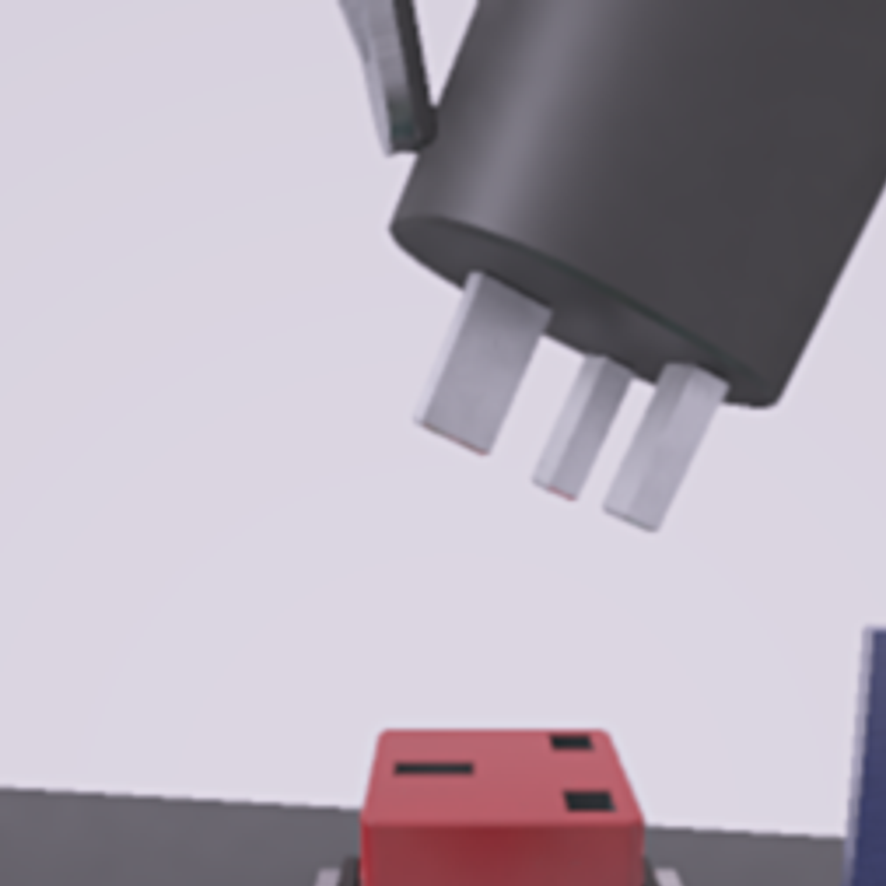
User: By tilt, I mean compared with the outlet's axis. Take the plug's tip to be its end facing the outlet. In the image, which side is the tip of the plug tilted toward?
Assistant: Left

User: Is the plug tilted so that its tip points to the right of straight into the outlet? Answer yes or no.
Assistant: no

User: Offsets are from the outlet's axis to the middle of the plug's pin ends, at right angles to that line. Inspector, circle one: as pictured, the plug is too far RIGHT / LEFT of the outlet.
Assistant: Right

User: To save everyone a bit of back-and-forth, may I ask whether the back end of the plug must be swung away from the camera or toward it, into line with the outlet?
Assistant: Toward

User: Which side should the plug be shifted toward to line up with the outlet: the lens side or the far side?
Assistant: the far side

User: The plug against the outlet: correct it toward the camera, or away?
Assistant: away
